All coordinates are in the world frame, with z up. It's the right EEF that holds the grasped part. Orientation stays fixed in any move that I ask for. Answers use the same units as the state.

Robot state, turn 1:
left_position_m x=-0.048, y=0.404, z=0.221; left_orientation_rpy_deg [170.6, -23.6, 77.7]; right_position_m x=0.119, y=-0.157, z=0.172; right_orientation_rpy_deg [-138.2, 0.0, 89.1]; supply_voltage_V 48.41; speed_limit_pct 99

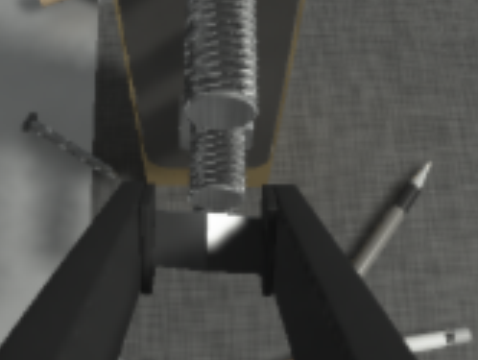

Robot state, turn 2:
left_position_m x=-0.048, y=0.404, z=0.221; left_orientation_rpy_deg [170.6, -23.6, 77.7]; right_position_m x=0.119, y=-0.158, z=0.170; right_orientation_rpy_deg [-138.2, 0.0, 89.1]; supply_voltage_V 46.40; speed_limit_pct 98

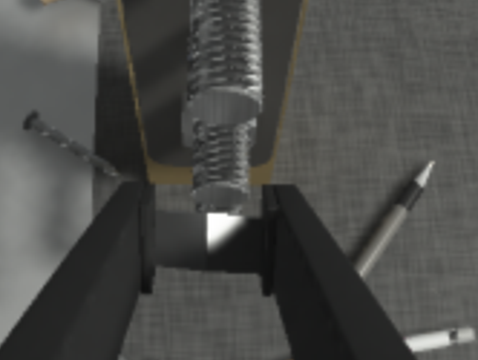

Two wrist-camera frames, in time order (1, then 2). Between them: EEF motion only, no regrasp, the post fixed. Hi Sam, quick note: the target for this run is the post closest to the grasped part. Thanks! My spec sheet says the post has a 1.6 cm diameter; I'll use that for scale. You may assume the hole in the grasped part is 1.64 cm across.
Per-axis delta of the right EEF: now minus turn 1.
x=0.000, y=-0.001, z=-0.002
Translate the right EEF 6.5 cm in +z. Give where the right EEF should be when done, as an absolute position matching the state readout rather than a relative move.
x=0.119, y=-0.158, z=0.235
